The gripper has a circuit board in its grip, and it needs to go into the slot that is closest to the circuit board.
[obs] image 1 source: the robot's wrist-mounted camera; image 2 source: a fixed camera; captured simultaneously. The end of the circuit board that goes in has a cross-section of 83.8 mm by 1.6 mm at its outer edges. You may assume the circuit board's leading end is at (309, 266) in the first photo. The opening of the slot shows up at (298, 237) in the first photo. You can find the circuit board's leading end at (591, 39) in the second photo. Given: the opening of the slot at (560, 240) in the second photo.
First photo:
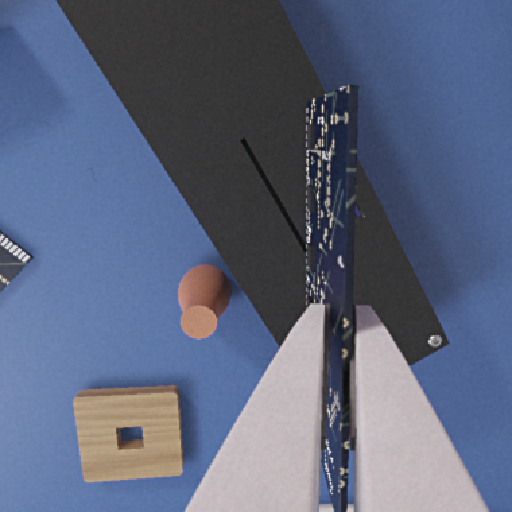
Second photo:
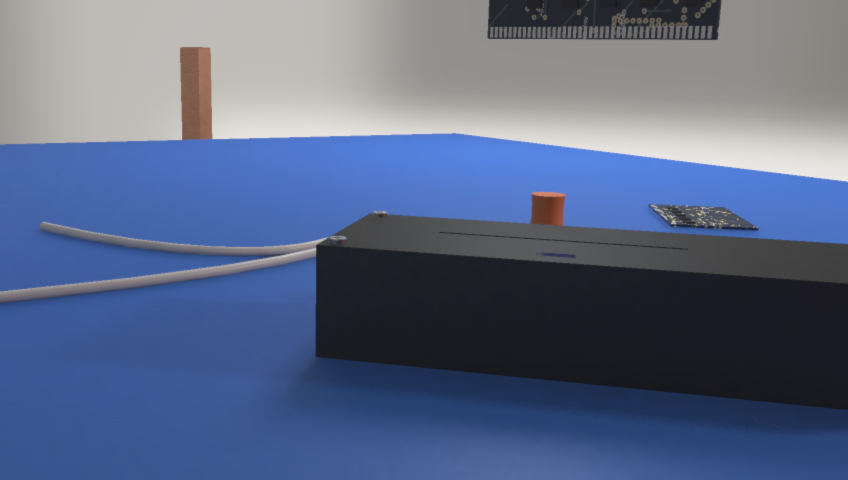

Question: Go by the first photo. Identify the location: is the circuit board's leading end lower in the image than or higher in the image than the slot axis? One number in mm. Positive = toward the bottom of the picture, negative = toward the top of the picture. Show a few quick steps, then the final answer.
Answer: Leading end at (309, 266), slot at (298, 237)
Gap along the axis ≈ 67.2 mm
Pushed straight in, it lands at (288, 224)
Its miss has a component of 12.6 px toward the top of the picture
Scale that way ≈ 2.53 px/mm
Offset = 12.6 / 2.53 = 5.0 mm
So: -5.0
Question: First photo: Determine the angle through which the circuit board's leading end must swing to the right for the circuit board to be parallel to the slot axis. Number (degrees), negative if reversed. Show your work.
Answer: Leading end at (309, 266)
50 mm back along its center line: (343, 331)
If it were straight, that would be at (341, 332)
The difference has a component of 2.0 px to the right
At about 5.33 px/mm, that's 2.0 / 5.33 = 0.4 mm
Its tail end leans asin(0.4 / 50) = 0° that way
So: 0
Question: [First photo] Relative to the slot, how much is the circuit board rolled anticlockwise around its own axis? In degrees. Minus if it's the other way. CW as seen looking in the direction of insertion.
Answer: -29
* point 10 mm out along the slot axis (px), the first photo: (301, 242)
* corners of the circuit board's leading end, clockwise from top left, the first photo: (306, 110), (312, 110), (311, 397), (306, 398)
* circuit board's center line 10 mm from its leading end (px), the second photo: (593, 7)
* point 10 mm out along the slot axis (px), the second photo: (561, 211)
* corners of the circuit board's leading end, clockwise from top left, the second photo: (491, 38), (709, 39), (711, 40), (494, 38)
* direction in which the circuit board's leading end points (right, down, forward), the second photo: [-0.03, 0.98, 0.20]
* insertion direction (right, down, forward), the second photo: [-0.03, 0.98, 0.20]
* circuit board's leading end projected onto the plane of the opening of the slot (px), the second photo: (578, 241)
